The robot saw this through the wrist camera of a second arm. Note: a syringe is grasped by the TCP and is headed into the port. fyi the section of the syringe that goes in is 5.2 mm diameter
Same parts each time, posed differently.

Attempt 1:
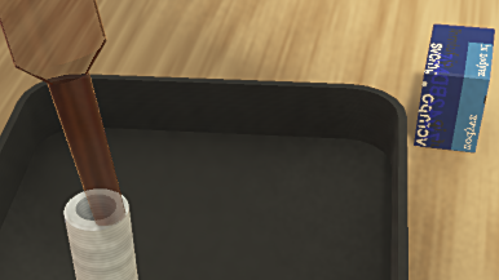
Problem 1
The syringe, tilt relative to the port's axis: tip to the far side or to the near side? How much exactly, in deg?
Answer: 15° to the near side

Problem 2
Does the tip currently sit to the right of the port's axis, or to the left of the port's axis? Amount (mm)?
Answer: 2 mm right

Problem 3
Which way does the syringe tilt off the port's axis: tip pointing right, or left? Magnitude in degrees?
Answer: 8° right

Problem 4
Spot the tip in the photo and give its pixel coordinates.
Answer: (110,218)

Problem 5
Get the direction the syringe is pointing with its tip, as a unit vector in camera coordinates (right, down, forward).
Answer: [0.23, 0.83, 0.52]

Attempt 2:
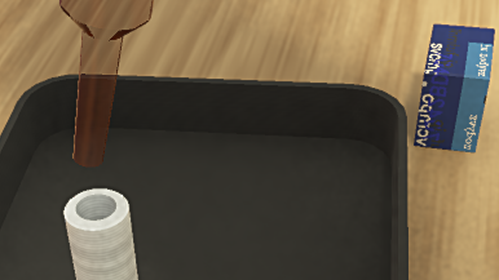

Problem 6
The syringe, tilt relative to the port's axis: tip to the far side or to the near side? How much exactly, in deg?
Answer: 1° to the near side

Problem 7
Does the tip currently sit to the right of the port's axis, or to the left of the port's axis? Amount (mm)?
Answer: 0 mm

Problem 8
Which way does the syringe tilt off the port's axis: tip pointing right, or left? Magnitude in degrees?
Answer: 13° left

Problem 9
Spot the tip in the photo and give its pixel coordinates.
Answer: (88,158)

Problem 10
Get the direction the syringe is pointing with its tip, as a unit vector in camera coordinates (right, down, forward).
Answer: [-0.17, 0.72, 0.68]

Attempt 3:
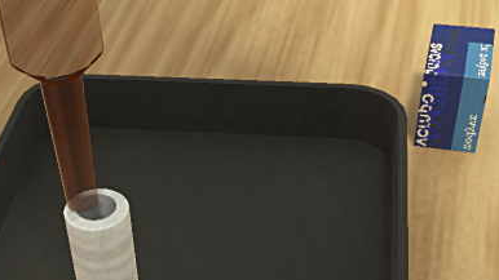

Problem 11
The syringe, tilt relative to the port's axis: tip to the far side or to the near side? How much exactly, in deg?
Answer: 2° to the near side

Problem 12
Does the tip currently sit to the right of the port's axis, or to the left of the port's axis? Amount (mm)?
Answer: 2 mm left

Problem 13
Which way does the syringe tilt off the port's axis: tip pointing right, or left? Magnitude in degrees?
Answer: 0°

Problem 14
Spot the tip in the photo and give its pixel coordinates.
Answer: (83,203)

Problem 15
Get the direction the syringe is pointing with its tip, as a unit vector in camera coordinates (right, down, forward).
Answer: [0.07, 0.72, 0.69]

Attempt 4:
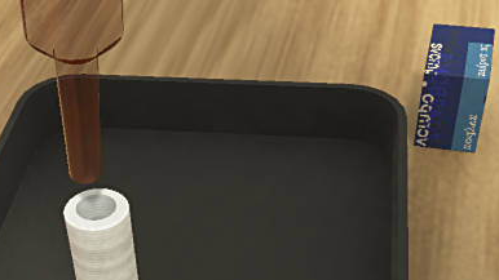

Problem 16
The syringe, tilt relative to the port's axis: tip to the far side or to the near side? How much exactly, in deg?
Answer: 7° to the far side

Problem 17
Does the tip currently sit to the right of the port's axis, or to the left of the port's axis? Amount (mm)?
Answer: 1 mm left

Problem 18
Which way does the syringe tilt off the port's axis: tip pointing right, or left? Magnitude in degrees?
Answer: 4° left

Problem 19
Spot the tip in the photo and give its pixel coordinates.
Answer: (85,172)

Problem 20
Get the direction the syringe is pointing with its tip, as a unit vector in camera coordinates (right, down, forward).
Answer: [-0.03, 0.61, 0.79]

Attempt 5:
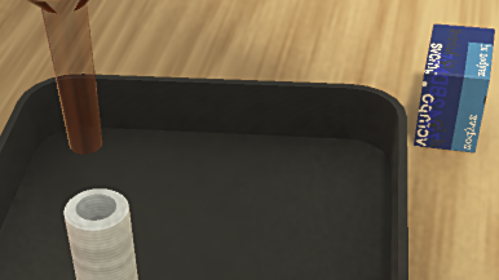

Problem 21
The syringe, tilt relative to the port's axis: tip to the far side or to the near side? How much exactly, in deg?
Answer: 0°

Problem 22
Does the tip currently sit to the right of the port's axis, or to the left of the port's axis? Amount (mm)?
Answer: 0 mm

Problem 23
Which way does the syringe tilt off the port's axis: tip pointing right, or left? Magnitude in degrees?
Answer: 0°

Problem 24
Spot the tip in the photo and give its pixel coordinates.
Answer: (86,144)

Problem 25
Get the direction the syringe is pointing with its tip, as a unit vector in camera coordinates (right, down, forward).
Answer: [0.05, 0.69, 0.72]

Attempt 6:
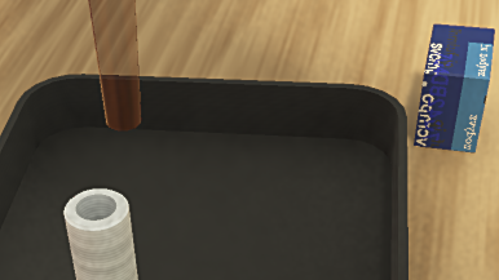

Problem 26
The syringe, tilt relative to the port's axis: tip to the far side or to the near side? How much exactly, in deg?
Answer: 2° to the far side

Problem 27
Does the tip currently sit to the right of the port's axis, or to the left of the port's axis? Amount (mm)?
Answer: 5 mm right

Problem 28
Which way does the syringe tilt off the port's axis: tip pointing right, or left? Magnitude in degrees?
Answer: 1° left

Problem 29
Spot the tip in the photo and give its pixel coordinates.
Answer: (123,120)

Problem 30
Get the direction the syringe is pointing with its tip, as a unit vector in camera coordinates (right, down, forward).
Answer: [0.03, 0.67, 0.74]

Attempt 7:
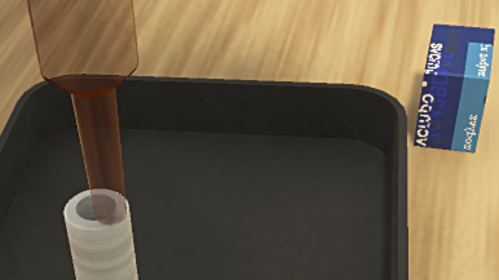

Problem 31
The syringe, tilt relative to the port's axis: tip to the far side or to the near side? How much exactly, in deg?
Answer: 0°

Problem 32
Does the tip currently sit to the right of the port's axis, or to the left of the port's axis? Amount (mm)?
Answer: 2 mm right

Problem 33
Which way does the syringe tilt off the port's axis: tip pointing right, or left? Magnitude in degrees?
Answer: 0°

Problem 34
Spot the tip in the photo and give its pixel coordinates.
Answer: (111,214)

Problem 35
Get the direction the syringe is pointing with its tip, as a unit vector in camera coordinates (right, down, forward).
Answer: [0.05, 0.69, 0.72]
